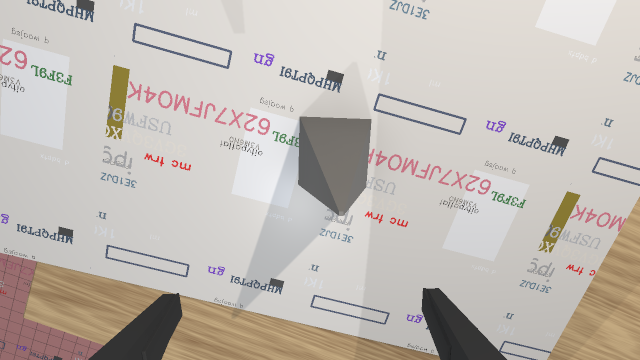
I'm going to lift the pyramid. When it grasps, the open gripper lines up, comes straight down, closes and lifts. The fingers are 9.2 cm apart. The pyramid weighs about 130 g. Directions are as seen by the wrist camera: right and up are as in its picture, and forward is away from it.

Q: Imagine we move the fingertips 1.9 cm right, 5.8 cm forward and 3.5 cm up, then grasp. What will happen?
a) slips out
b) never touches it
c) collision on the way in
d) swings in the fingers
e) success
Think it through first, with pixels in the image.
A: Open fingertips: (255, 203) and (429, 199)
Their height above the table: 11.7 cm
Way in: clear.
The fingers overlap it by 0.8 cm from their tips.
Width at the pads: 0.5 cm
Once gripped, the pads press on it about 10° from head-on.
Weight: about 130 g
Center of mass: (335, 163), 0.1 cm horizontally from the middle of where it's gripped
The pads can hold that.
Answer: e

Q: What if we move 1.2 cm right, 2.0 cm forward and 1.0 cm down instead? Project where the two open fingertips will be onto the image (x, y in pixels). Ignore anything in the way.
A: (225, 312) and (438, 308)

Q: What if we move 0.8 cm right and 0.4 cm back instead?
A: (199, 307) and (447, 302)

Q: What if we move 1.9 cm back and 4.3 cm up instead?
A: (161, 193) and (436, 187)

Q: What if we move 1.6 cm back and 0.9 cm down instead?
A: (164, 345) and (434, 340)

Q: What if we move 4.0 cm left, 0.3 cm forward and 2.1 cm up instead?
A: (80, 248) and (316, 243)
